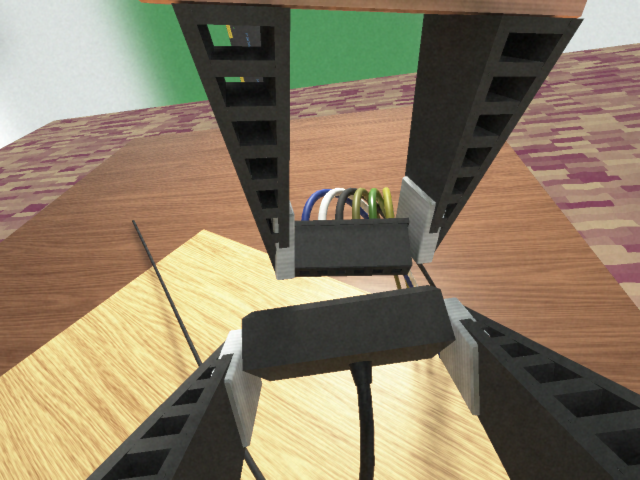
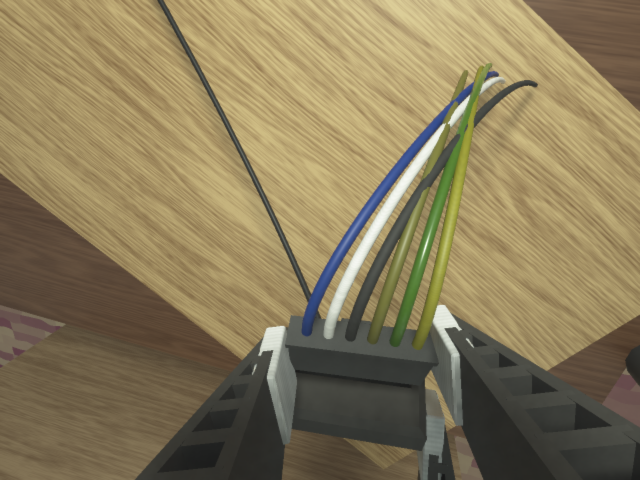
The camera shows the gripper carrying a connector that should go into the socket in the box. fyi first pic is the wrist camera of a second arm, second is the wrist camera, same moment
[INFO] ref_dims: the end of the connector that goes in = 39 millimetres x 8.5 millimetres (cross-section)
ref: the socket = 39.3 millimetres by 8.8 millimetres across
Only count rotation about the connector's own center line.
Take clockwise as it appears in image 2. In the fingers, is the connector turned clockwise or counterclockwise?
clockwise

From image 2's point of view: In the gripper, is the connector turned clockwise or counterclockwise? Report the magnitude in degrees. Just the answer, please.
11° clockwise
